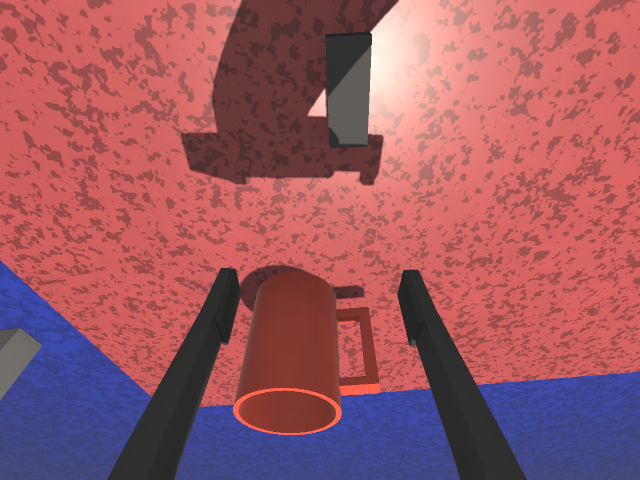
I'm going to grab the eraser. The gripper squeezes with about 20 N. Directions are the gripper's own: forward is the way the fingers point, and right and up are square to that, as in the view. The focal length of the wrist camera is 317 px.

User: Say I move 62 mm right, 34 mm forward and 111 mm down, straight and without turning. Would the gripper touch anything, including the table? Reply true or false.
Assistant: true

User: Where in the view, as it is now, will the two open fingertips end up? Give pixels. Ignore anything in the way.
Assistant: (349, 349) and (447, 350)
